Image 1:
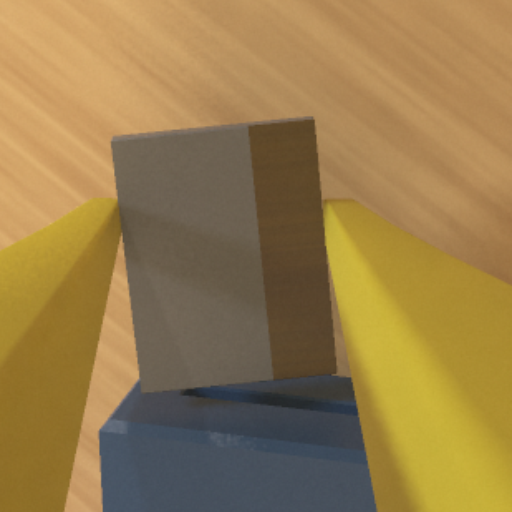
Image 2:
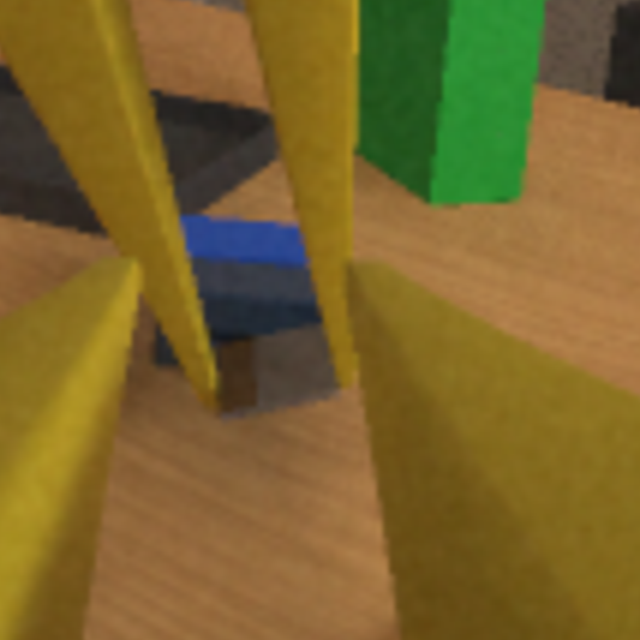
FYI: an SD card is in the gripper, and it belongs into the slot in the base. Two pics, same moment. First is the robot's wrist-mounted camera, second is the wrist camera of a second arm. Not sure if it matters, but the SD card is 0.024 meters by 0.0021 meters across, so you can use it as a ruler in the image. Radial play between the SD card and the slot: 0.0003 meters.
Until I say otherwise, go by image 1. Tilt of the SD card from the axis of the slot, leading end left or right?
right

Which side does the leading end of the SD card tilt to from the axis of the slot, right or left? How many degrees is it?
right, 4°
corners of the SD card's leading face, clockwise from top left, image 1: [142, 386], [336, 367], [337, 374], [141, 394]

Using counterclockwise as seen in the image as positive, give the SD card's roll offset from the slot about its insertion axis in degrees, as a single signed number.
17
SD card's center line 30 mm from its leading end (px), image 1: [214, 144]

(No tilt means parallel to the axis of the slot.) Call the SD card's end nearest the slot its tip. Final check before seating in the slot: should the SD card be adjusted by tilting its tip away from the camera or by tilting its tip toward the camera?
It should be adjusted by tilting its tip 2° away from the camera.

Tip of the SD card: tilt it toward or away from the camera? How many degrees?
Away, 2°
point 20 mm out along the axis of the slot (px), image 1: [276, 247]
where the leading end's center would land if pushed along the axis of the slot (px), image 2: [273, 332]
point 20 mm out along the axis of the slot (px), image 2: [247, 379]
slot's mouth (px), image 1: [278, 399]
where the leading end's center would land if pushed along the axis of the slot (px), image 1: [240, 405]
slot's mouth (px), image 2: [252, 340]
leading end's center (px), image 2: [272, 338]
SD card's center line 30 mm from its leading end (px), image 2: [278, 401]
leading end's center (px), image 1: [239, 380]
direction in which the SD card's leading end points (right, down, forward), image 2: [-0.05, -0.26, 0.96]

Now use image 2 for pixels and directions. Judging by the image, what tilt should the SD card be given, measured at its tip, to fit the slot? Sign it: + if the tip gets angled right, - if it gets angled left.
5°

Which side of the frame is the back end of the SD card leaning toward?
Right
